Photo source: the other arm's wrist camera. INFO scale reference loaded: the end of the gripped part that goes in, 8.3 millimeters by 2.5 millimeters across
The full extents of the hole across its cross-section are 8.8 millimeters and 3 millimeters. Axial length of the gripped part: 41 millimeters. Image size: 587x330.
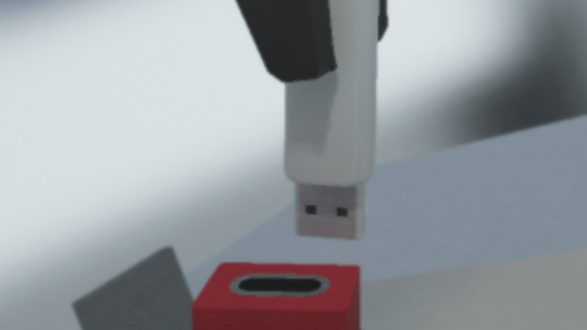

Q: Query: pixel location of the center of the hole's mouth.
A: (280, 285)
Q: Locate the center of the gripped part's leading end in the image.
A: (329, 234)
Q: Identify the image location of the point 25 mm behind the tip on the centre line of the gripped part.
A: (331, 20)
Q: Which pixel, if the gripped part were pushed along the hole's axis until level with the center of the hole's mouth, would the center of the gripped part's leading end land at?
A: (329, 251)
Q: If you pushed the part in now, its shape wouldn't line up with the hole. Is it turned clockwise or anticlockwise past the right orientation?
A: It's turned clockwise past it.
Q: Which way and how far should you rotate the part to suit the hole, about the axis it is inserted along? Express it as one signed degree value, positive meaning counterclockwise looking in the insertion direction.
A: +7.0°
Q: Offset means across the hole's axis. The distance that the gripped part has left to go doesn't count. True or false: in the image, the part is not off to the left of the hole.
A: True
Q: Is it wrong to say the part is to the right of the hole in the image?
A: No
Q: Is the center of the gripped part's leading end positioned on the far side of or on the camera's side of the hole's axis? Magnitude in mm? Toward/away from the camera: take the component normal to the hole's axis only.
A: Far side, 7 mm
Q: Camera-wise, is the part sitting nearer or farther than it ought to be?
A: farther
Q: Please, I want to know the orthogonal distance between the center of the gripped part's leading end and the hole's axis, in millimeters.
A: 9 mm
